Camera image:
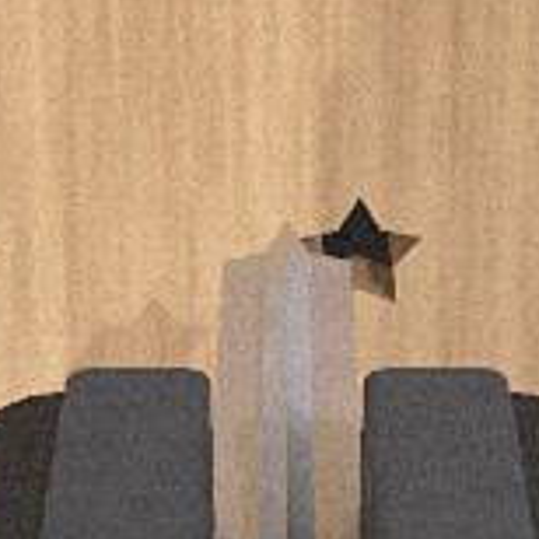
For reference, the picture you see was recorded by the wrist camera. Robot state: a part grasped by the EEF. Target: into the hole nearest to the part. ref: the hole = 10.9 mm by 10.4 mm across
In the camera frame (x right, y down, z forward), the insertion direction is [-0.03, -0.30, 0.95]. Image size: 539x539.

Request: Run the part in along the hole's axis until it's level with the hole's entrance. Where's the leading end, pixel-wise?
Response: (281, 182)
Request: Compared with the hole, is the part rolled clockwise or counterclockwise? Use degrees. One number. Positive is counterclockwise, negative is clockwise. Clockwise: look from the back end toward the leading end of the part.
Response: 0
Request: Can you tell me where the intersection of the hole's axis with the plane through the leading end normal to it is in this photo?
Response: (373, 360)
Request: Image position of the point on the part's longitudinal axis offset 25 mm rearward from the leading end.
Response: (287, 477)
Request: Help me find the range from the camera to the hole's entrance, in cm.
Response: 16.2 cm
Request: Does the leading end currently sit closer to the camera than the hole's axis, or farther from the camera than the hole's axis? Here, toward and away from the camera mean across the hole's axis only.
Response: closer
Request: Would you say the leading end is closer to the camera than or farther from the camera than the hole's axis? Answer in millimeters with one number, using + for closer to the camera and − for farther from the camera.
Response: 7.7
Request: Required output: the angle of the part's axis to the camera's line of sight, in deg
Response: 30°
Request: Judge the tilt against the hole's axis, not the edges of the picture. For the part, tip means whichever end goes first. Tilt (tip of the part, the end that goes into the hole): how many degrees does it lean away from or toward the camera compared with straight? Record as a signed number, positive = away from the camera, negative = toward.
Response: -2°
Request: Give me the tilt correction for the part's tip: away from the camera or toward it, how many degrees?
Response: Away from the camera, 2°
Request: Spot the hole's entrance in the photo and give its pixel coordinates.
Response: (359, 256)
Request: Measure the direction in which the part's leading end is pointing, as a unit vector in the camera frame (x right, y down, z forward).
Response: [0.00, -0.34, 0.94]
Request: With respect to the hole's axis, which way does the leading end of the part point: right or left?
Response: right
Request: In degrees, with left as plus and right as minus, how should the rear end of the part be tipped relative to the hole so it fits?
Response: -2°
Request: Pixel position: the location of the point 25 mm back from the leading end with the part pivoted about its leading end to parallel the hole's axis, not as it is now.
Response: (297, 463)
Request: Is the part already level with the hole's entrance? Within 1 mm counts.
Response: no
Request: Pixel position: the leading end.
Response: (287, 279)
